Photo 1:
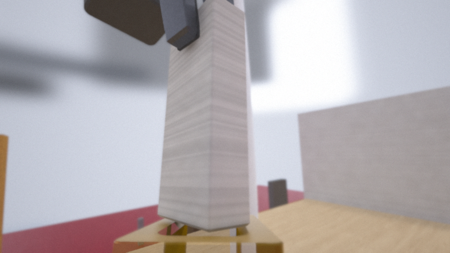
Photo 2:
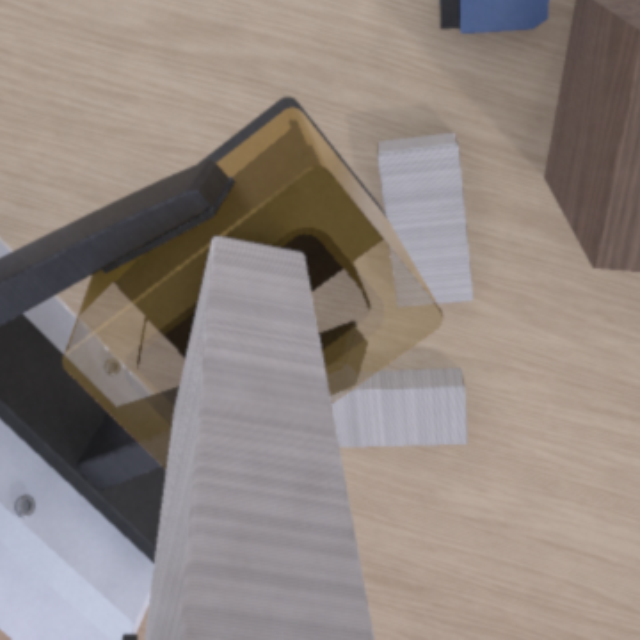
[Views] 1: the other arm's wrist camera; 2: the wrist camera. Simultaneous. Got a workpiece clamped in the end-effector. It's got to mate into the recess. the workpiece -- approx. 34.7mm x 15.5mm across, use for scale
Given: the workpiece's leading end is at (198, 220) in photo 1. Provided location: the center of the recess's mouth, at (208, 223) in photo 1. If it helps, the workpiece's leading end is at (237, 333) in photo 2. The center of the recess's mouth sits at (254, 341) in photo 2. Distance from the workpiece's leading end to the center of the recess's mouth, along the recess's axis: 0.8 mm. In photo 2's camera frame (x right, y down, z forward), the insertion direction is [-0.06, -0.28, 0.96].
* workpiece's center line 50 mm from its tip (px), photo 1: (202, 85)
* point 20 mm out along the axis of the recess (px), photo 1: (210, 164)
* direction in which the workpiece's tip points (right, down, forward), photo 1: [0.00, 0.97, -0.26]
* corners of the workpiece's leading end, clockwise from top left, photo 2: (217, 238), (298, 254), (255, 421), (179, 408)
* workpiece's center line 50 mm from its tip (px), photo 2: (236, 563)
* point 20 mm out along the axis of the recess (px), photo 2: (260, 408)
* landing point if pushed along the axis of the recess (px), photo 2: (237, 331)
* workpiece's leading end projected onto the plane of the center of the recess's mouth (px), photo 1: (198, 223)

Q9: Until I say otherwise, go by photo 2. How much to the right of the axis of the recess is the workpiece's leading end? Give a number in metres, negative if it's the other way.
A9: -0.0028

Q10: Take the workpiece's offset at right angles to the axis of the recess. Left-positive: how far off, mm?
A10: 2.8 mm

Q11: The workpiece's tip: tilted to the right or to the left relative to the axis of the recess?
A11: right

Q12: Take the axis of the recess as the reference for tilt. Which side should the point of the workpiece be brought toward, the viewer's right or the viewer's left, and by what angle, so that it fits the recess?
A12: The viewer's left, 2°

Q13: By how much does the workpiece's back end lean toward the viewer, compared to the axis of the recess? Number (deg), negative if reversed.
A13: -1

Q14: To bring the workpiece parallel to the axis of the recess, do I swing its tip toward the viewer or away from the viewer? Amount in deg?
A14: away, 1 deg

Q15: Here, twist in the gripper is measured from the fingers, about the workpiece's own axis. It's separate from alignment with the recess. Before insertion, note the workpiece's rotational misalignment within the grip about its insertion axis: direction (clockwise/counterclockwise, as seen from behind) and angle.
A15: Clockwise, 14°

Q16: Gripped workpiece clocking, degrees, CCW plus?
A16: -14°

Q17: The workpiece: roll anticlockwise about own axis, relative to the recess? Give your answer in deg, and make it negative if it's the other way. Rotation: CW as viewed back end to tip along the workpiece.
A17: 39

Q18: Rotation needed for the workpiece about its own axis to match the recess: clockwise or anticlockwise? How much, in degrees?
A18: clockwise, 39 deg

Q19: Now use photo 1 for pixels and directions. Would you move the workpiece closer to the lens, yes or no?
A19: No
